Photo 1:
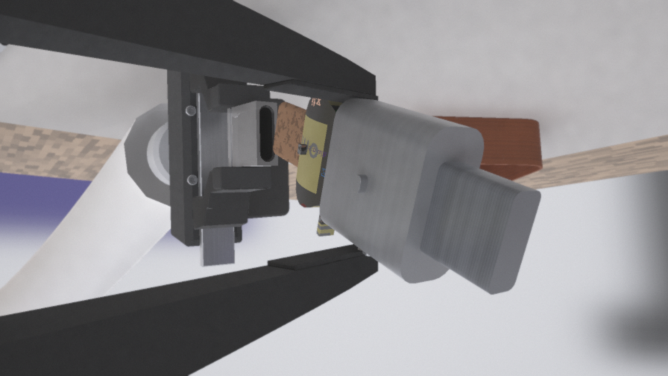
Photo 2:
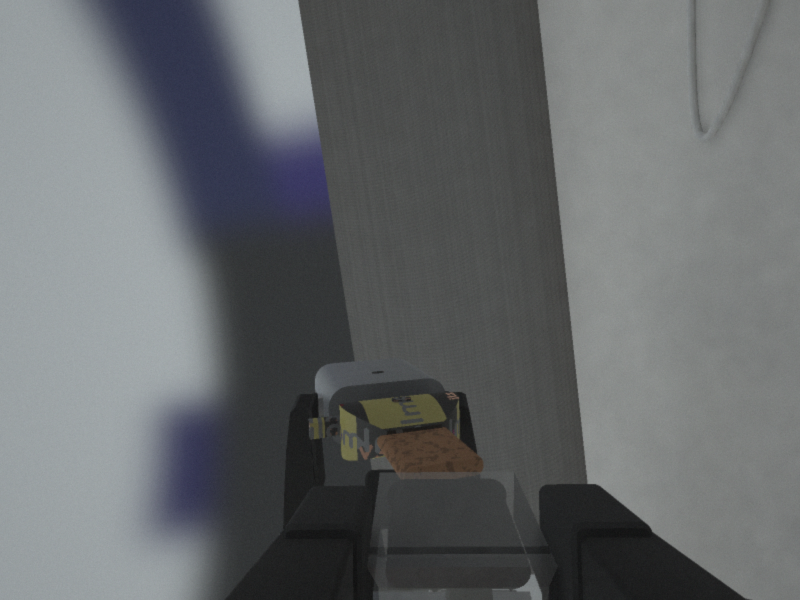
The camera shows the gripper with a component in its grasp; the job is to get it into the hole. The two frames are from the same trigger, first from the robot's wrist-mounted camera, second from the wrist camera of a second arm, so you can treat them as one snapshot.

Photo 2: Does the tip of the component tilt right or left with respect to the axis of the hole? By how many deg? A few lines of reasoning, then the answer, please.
Tip at [444, 471]
50 mm back along its center line: [383, 405]
If it were straight, that would be at [433, 395]
The difference has a component of 50.0 px left
At about 3.21 px/mm, that's 50.0 / 3.21 = 15.6 mm
Its rear end leans asin(15.6 / 50) = 18° that way, so its tip points right
Answer: 18° right
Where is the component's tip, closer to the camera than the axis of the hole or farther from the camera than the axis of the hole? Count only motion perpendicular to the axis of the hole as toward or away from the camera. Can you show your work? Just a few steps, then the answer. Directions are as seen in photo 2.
Tip at [444, 471], hole at [446, 495]
Gap along the axis ≈ 14.2 mm
Pushed straight in, it lands at [450, 509]
Its miss has a component of 14.5 px farther from the camera
Scale that way ≈ 5.34 px/mm
Offset = 14.5 / 5.34 = 2.7 mm
Answer: farther
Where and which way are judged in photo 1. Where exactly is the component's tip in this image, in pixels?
[280, 128]
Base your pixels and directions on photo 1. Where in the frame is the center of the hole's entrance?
[267, 133]
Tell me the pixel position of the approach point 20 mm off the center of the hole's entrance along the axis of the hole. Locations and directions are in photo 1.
[296, 129]
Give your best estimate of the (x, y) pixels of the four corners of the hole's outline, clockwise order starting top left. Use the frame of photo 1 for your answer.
[260, 106], [272, 107], [273, 159], [261, 159]
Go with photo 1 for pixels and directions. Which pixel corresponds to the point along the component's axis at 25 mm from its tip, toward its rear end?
[318, 146]
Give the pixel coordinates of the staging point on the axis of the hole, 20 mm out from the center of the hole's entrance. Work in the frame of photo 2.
[439, 447]
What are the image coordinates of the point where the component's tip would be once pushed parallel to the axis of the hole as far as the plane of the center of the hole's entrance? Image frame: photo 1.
[260, 131]
